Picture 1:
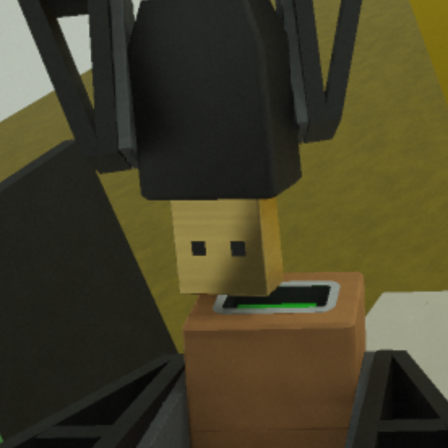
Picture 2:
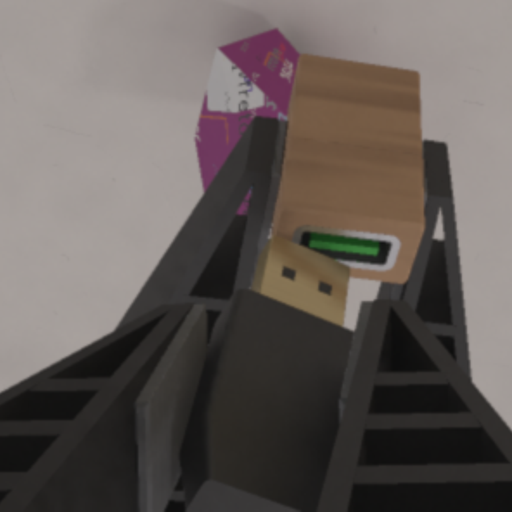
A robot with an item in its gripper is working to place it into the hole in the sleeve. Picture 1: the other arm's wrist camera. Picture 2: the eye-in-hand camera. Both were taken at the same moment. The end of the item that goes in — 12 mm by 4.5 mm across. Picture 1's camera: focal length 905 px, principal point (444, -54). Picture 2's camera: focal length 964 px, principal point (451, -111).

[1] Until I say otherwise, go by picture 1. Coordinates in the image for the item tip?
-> (232, 288)

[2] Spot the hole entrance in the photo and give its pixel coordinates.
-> (277, 297)

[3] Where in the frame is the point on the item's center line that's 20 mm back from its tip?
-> (215, 125)

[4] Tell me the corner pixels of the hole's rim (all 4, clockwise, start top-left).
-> (230, 287), (331, 285), (326, 307), (220, 309)

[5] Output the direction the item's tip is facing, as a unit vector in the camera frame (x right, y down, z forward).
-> [0.10, 1.00, 0.02]

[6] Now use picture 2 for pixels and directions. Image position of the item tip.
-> (305, 260)

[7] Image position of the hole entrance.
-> (344, 248)

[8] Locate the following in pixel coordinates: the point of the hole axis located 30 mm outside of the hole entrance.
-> (332, 467)

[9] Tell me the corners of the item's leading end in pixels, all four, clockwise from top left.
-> (272, 232), (351, 265), (337, 287), (258, 255)

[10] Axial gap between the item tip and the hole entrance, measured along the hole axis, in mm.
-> 1.9 mm

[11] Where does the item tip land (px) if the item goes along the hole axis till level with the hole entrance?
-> (306, 249)

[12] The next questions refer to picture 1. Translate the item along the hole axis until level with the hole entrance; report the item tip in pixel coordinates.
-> (233, 302)

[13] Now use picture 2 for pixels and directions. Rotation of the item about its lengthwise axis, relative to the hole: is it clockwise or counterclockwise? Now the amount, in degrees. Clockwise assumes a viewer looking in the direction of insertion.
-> 15.5° clockwise

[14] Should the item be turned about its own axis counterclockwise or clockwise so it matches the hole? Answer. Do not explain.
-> Counterclockwise

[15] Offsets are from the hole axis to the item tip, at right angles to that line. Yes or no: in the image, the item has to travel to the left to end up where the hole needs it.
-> No

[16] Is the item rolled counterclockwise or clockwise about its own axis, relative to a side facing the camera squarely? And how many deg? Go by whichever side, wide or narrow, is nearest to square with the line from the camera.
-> 17.6° clockwise

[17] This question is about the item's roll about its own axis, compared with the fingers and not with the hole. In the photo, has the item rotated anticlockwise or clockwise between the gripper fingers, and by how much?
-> It has rotated 30.2° clockwise between the fingers.

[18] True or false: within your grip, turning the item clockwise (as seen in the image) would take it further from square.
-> True

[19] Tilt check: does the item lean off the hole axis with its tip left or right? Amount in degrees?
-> 3.4° right

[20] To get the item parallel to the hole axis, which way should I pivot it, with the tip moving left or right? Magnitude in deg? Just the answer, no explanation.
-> 3.4° left

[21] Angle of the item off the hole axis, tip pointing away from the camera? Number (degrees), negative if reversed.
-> +7.5

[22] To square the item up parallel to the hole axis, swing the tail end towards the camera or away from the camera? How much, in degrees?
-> 7.5° away

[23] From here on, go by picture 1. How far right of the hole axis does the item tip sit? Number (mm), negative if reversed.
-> -5.3

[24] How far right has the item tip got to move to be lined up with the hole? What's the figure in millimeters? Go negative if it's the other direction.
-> +5.3
